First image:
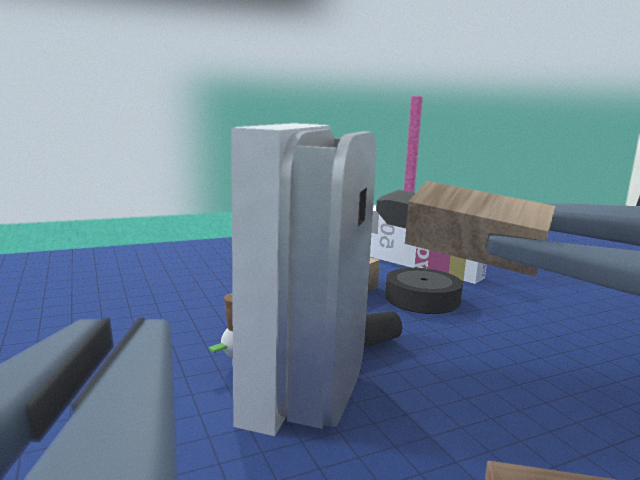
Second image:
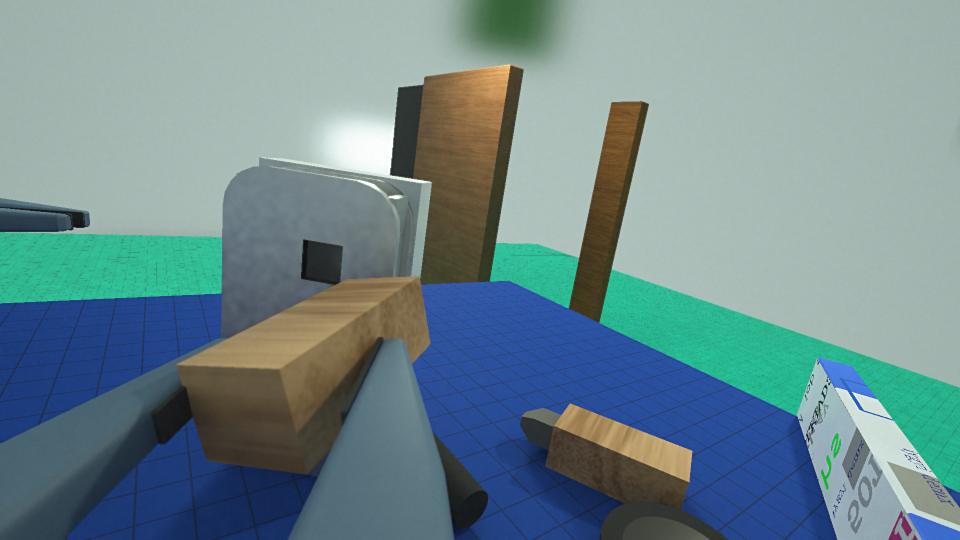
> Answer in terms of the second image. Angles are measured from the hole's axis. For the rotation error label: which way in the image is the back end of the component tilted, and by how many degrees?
Left, 11°
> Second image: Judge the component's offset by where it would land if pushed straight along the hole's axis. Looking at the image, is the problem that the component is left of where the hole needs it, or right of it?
It's right of it.
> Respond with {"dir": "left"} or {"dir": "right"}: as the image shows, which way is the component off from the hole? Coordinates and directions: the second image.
{"dir": "right"}
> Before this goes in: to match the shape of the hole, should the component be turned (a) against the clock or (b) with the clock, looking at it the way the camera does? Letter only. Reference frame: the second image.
b
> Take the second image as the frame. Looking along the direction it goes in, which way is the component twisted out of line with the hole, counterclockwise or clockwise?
It's twisted 15° counterclockwise out of line.
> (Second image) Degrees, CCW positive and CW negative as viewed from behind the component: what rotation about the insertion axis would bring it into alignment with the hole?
-15°
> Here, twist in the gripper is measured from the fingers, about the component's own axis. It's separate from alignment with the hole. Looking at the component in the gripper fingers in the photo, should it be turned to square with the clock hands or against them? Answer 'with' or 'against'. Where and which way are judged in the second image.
with
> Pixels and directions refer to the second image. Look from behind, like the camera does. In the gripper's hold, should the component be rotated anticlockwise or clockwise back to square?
It should be rotated clockwise by 7 degrees.
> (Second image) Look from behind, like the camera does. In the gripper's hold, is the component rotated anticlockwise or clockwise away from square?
It's rotated anticlockwise by 7 degrees.
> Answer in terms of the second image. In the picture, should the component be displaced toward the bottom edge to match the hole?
No
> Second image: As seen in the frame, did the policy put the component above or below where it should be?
Below
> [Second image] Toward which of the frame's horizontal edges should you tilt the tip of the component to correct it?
Toward the bottom edge
